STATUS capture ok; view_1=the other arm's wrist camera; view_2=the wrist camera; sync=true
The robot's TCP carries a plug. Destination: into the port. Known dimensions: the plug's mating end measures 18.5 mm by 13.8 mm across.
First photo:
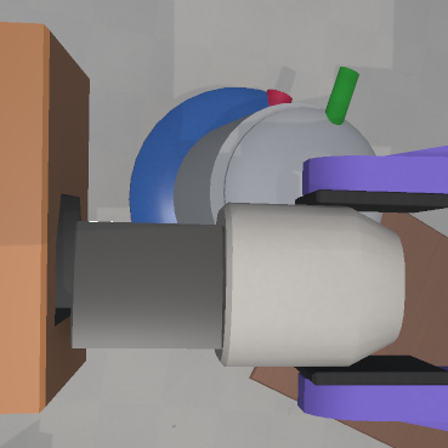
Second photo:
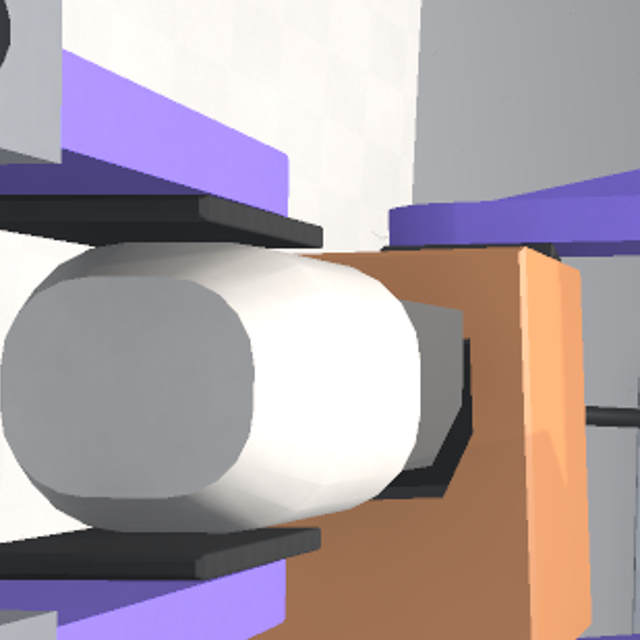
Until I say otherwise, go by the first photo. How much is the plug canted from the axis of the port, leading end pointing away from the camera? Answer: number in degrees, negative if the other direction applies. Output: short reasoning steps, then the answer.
Leading end at (79,281)
30 mm back along its center line: (327,284)
If it were straight, that would be at (329,283)
The difference has a component of 2.1 px further from the camera
At about 1.2 px/mm, that's 2.1 / 1.2 = 1.8 mm
Its back end leans asin(1.8 / 30) = 3° that way, so its leading end points nearer to the camera
Final answer: -3

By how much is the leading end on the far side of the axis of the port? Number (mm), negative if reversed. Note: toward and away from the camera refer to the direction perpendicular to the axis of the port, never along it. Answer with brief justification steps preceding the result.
The first photo: leading end at (79,281), port at (70,255)
The second photo: leading end at (361,387), port at (366,420)
Let g be the gap along the axis, d the offset away from the first photo's camera, and s the offset downward in the first photo
s ≈ 3.0 mm
In the first photo it looks 1.1 mm out along the axis: 0.99 g + 0.16 d = 1.1
In the second photo it looks 0.2 mm out along the axis: 0.31 g + 0.94 d - 0.11 s = 0.2
Solving: g = 1.1 mm, d = 0.2 mm
Final answer: 0.2

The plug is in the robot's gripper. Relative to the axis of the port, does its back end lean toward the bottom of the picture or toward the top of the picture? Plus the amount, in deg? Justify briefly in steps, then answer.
Leading end at (79,281)
30 mm back along its center line: (327,284)
If it were straight, that would be at (329,283)
The difference has a component of 1.5 px toward the bottom of the picture
At about 8.08 px/mm, that's 1.5 / 8.08 = 0.2 mm
Its back end leans asin(0.2 / 30) = 0° that way
Final answer: 0 deg

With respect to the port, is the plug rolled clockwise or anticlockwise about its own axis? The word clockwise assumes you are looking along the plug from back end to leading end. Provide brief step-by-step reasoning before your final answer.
Across its leading end, its midline runs from (77,339) to (80,222)
Matched to the port, that would run from (78,339) to (80,222)
So it's rolled about 2° clockwise
Final answer: clockwise

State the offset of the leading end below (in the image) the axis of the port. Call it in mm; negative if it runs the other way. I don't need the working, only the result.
3.0

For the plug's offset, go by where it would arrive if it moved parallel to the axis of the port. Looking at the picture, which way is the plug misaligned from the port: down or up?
Down
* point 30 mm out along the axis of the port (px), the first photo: (321,259)
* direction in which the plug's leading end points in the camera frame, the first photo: [-0.98, -0.02, -0.18]
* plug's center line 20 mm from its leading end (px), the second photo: (257,387)
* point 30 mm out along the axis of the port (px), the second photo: (223,433)
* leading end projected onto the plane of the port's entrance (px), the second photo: (365,387)
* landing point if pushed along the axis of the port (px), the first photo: (70,281)

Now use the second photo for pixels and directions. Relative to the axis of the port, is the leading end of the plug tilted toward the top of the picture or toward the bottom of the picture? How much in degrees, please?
1 deg down

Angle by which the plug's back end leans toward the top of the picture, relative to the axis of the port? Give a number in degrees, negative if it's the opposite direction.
1
